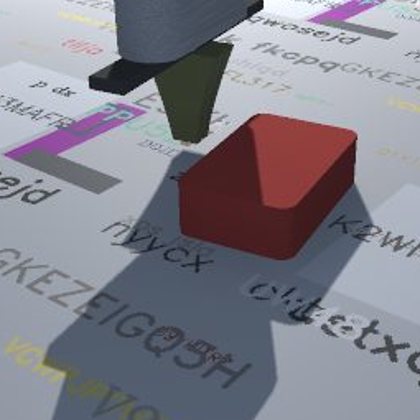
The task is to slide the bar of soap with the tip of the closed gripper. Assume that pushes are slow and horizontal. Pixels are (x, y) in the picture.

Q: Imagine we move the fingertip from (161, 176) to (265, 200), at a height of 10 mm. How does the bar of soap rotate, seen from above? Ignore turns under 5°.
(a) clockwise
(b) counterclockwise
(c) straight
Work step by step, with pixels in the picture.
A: In the picture, it goes mostly right.
The center of mass is at (272, 180).
The push's line passes below the center of mass.
Pushing right, below the center of mass, turns it counterclockwise.
Answer: b
